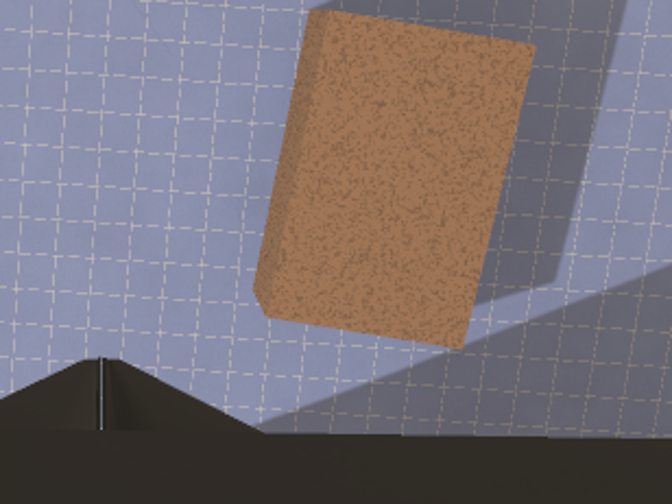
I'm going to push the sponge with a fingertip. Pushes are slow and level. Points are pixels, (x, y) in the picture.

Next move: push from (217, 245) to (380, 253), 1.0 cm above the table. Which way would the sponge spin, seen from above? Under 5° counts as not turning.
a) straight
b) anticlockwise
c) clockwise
b
